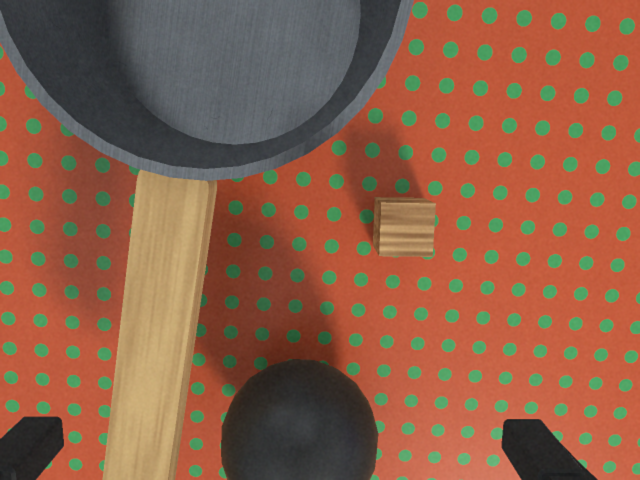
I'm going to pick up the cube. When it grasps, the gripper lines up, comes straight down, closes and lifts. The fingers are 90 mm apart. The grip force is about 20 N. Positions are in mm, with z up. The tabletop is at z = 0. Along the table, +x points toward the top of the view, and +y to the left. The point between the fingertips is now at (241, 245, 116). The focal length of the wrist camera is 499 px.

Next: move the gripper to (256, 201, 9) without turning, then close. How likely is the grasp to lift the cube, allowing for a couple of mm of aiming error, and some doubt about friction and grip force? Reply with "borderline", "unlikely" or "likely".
borderline

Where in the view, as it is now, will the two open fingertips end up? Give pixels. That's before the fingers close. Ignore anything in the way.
(296, 251) and (514, 253)

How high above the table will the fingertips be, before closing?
9 mm
